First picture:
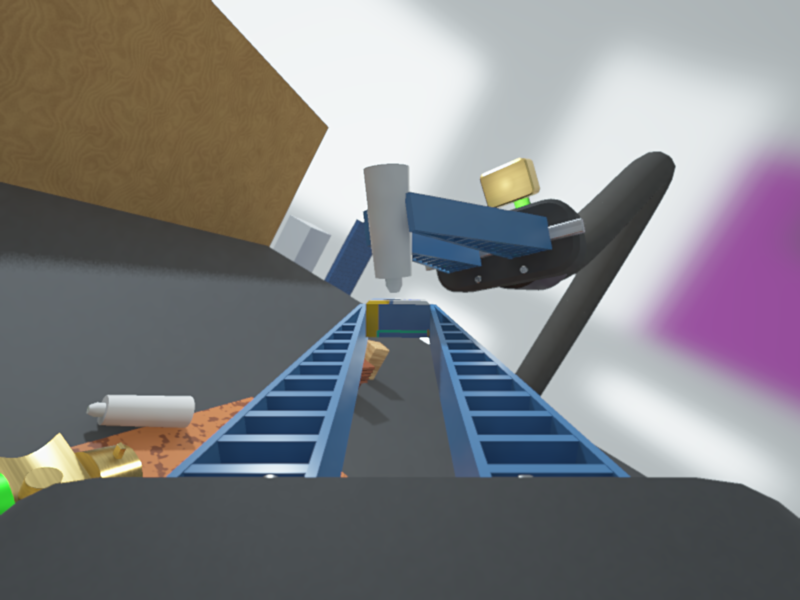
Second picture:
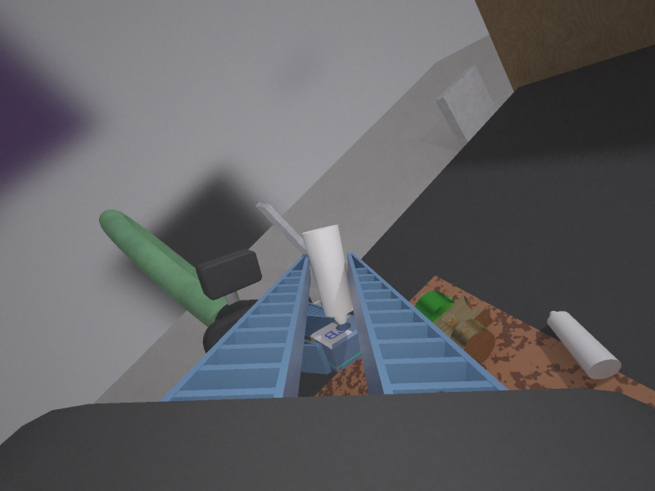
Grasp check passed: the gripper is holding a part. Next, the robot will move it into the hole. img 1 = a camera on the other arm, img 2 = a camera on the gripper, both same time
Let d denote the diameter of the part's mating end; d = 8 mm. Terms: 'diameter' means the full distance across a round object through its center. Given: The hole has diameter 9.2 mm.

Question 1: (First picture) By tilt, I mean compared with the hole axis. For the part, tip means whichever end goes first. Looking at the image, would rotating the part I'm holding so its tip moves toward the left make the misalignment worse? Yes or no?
No

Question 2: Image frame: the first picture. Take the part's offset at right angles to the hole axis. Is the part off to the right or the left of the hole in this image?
The right

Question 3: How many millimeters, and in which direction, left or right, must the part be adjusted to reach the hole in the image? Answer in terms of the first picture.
1 mm, left

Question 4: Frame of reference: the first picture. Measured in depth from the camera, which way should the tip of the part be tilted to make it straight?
Toward the camera

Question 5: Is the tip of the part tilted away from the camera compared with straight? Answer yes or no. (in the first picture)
yes

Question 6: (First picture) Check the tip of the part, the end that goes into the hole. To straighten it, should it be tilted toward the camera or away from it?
Toward the camera
